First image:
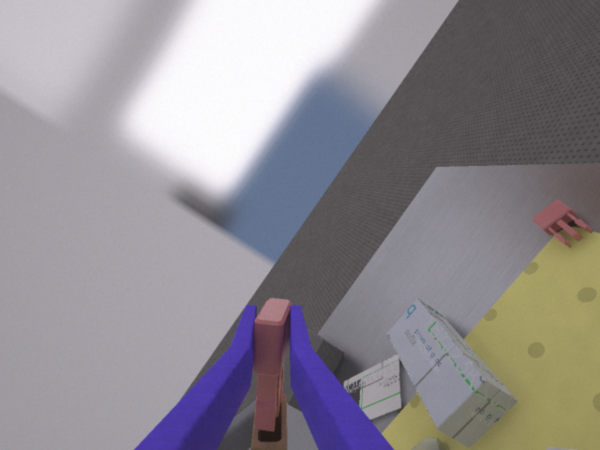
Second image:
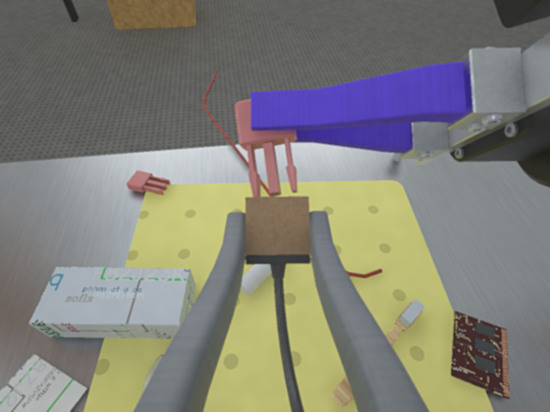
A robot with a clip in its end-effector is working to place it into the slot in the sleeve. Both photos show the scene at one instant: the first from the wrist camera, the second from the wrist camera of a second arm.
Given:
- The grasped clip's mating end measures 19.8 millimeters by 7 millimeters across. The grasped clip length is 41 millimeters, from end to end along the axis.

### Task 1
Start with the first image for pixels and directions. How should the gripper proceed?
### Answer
Tilt the clip's rear end 2.5 degrees to the left and 7.0 degrees nearer to the camera, pivoting on its tip. Turn it 9.5 degrees anticlockwise, as seen from its rear end. Move the clip 0.5 mm nearer to the camera. Then slide it straight in.
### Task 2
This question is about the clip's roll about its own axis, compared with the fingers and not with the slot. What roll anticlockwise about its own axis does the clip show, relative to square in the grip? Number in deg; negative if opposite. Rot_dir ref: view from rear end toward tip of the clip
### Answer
-9.4
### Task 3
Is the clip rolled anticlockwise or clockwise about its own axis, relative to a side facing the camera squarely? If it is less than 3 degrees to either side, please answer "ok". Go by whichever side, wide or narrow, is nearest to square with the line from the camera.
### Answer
clockwise
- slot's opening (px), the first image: (270, 417)
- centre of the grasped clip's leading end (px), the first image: (269, 413)
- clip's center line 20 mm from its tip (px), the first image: (271, 363)
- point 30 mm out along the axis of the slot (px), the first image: (271, 347)
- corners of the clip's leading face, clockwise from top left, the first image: (265, 397), (282, 400), (273, 431), (254, 428)
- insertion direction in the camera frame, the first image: [-0.02, 0.97, 0.25]
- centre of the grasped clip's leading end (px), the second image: (275, 194)
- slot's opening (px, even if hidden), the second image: (277, 198)
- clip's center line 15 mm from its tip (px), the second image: (270, 159)
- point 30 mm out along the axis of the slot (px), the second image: (276, 127)
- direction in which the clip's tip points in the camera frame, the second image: [0.14, 0.98, -0.13]
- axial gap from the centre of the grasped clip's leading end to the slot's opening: 1.3 mm
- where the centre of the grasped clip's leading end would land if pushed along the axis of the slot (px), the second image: (275, 198)
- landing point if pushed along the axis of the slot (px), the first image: (269, 416)
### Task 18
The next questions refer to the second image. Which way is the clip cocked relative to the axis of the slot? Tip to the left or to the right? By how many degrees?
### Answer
7.0 degrees right
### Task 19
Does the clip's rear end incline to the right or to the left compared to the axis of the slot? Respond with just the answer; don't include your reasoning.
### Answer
left
